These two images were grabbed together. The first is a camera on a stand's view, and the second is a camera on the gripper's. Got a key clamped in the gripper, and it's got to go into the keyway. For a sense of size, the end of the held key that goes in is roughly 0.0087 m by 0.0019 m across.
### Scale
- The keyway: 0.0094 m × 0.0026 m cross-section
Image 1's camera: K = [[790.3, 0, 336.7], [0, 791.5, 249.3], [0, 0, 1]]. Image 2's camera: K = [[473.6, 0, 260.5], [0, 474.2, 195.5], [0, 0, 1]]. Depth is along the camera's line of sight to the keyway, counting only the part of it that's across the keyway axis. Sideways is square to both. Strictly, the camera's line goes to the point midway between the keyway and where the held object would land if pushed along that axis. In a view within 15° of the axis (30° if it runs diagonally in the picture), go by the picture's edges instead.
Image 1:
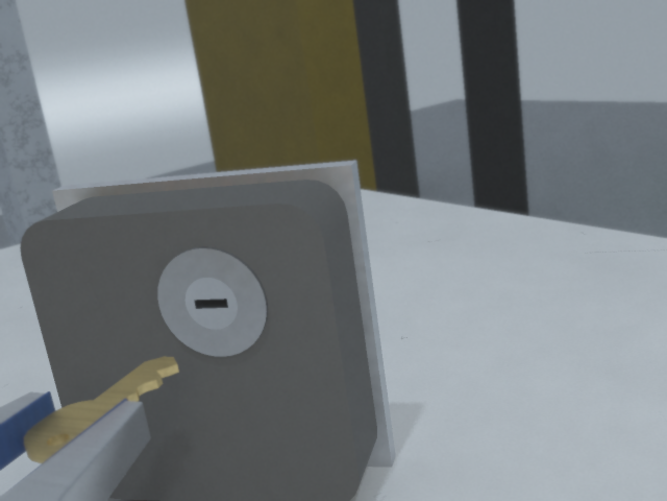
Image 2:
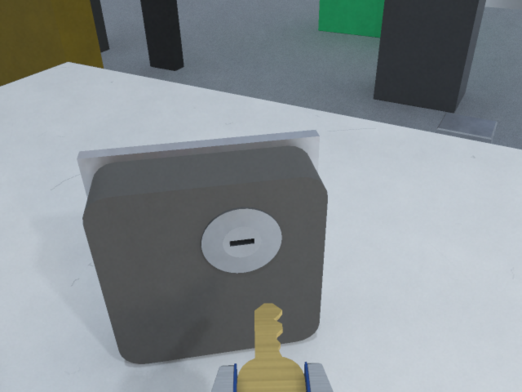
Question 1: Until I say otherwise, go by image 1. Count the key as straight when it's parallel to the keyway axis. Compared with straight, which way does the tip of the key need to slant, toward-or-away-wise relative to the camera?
Away from the camera
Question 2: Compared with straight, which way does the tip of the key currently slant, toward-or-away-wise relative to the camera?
Toward the camera
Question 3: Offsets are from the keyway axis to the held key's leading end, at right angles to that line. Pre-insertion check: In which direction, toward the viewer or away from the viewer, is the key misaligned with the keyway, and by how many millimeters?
Toward the viewer, 3.2 mm
